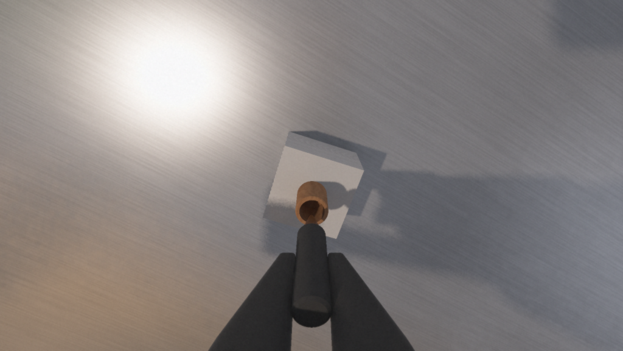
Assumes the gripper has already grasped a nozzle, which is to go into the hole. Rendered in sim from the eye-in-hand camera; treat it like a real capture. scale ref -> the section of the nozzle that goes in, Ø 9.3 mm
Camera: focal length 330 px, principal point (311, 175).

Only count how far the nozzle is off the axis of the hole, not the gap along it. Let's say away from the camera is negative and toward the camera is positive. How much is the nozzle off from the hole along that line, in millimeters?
-1.2 mm
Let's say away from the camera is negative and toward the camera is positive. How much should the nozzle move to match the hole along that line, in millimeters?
+1.2 mm
